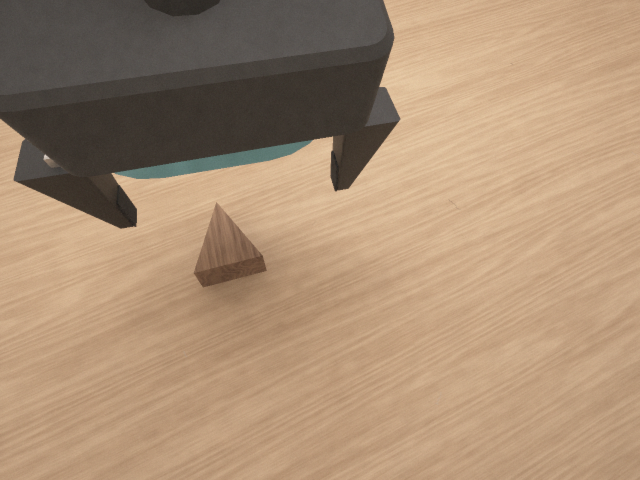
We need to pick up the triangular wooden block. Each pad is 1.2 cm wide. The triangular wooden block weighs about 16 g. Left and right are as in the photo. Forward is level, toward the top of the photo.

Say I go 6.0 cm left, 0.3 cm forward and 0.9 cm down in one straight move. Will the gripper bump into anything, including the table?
No
